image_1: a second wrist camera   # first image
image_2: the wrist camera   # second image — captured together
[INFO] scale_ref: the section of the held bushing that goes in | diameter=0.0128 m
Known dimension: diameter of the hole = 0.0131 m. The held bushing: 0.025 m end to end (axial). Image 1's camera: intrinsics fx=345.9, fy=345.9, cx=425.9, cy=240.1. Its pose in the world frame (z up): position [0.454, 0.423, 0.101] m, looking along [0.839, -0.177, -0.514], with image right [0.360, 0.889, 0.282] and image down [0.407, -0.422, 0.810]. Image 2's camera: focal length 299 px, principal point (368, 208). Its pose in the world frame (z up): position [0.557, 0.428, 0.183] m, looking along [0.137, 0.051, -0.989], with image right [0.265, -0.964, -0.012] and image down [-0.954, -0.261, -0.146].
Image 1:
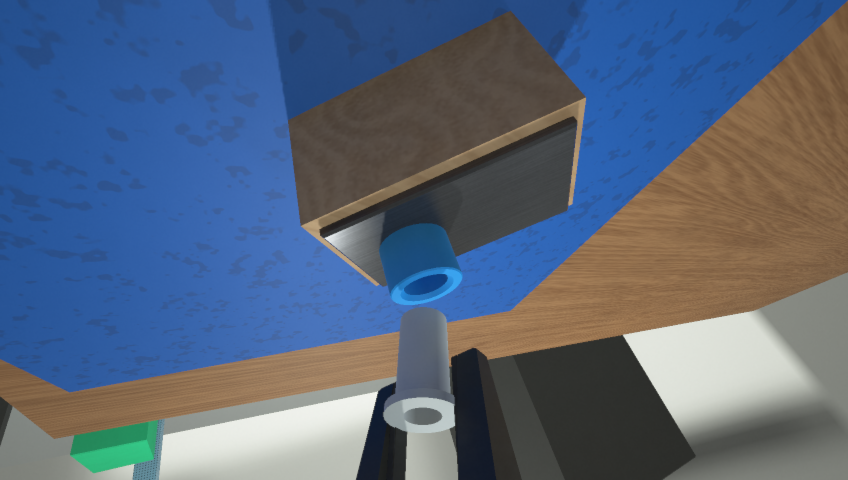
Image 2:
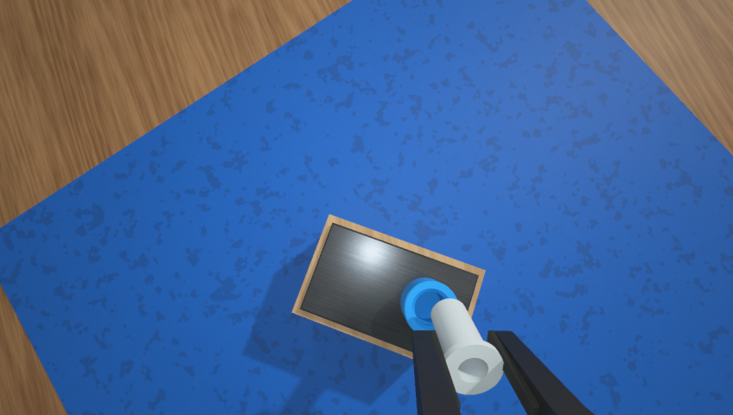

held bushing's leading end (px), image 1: (423, 322)
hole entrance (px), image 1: (427, 288)
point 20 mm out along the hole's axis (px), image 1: (449, 357)
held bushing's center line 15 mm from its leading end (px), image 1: (423, 372)
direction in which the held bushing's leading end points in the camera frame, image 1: [0.00, -0.63, 0.77]
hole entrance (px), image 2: (431, 309)
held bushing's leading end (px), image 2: (448, 314)
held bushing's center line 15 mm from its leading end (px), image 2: (461, 343)
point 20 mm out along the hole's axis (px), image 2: (443, 321)
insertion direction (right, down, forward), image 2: [0.01, 0.15, 0.99]
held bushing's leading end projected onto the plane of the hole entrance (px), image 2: (443, 309)
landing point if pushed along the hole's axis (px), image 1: (415, 295)
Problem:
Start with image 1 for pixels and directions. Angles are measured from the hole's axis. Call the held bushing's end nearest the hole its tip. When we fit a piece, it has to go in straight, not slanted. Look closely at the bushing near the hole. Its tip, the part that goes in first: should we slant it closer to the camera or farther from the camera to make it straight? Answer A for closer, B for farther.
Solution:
A
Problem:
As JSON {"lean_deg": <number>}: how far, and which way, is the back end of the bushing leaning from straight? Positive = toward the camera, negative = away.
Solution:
{"lean_deg": 21}
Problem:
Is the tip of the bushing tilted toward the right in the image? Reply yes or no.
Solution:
yes
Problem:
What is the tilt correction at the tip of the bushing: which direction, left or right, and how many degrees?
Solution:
Left, 13°
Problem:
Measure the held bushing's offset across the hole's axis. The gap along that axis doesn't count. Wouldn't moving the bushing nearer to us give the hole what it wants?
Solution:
Yes
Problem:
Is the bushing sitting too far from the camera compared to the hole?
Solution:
Yes
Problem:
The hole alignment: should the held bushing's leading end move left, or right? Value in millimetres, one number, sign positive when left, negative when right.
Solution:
-3.8
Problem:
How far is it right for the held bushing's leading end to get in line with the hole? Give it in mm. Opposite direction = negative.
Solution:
3.8
